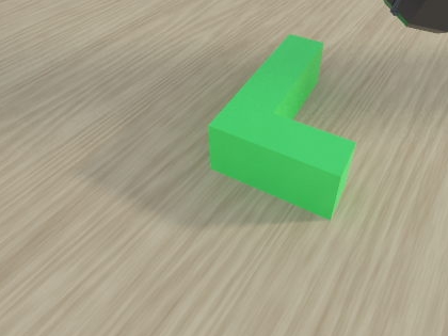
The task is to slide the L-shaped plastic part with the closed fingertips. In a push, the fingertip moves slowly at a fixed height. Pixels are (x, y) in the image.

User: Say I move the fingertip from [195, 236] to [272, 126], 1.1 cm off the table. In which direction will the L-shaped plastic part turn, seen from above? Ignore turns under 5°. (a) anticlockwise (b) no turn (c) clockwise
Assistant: b
